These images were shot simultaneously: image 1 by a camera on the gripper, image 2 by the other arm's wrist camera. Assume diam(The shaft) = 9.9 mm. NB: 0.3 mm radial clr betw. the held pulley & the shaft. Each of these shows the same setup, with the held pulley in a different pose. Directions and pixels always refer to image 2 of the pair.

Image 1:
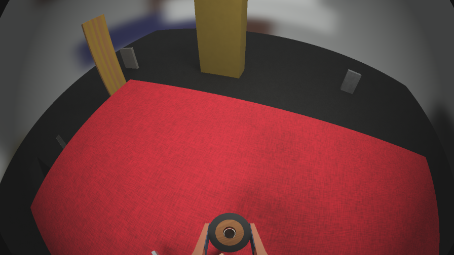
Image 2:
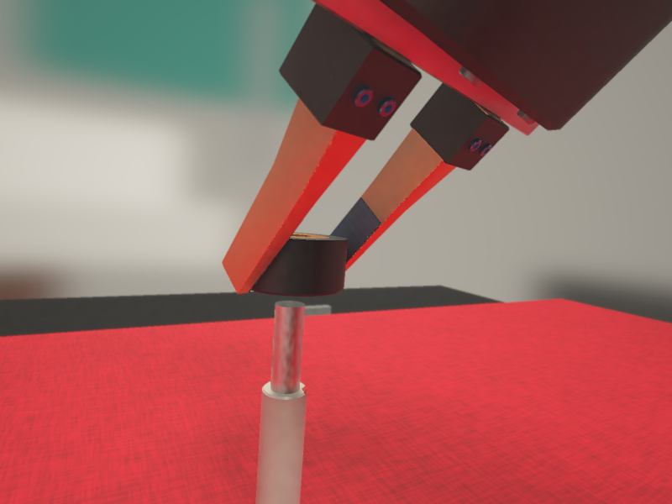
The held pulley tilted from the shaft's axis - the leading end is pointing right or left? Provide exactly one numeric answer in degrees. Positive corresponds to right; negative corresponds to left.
0

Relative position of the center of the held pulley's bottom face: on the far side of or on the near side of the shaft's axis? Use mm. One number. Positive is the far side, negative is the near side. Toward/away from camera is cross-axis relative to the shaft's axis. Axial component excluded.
0
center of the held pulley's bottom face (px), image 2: (291, 285)

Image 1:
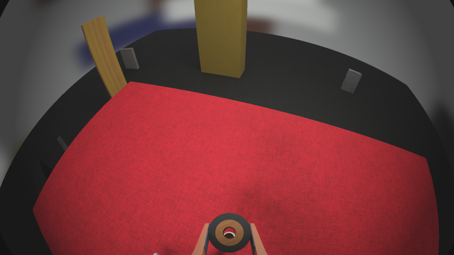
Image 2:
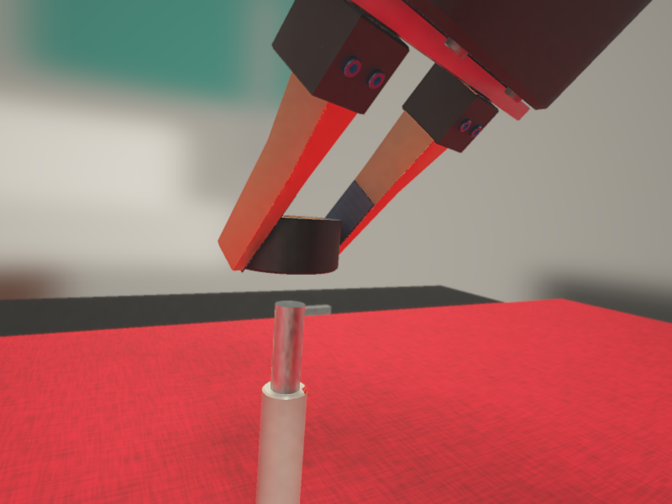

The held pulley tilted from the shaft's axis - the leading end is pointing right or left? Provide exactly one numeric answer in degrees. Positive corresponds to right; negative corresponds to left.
0

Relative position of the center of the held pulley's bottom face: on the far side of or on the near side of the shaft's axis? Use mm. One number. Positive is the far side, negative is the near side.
3
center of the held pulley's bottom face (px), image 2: (286, 266)

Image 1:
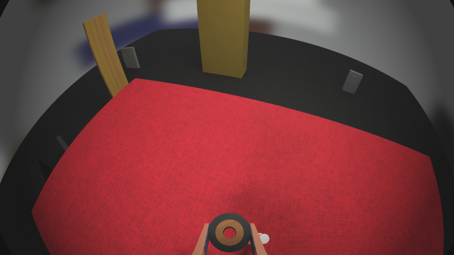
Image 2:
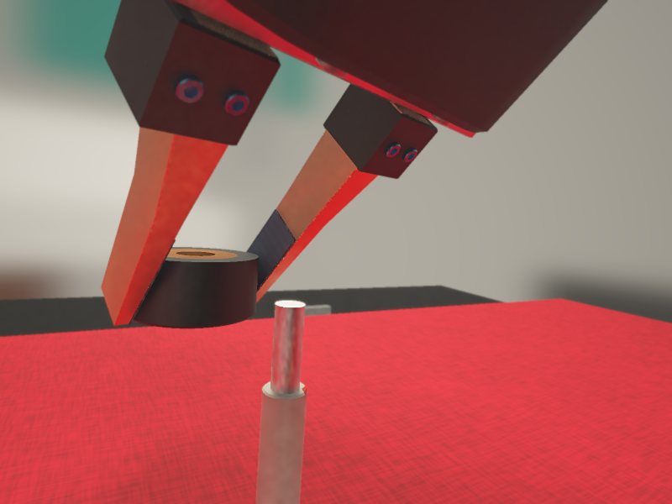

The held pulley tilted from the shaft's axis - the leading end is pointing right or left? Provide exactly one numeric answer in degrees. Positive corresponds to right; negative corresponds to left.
0

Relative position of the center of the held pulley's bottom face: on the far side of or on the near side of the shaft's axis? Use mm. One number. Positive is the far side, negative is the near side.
-13
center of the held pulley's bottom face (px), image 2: (193, 311)

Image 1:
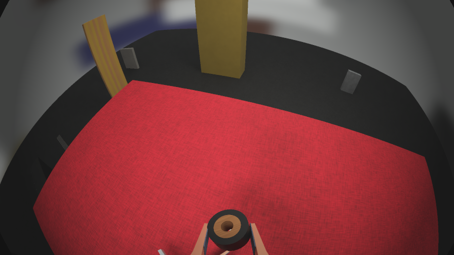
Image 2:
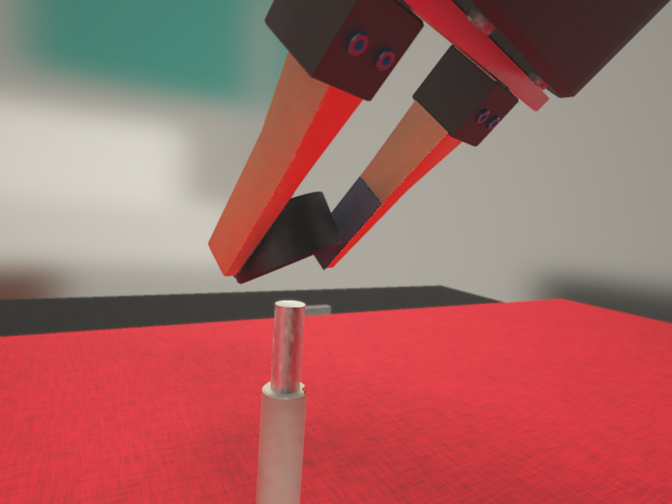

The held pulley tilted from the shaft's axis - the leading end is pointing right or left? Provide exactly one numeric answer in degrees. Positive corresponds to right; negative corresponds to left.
26

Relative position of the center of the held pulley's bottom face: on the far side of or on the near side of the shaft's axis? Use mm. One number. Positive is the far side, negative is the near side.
-7
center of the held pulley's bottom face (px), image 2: (291, 263)
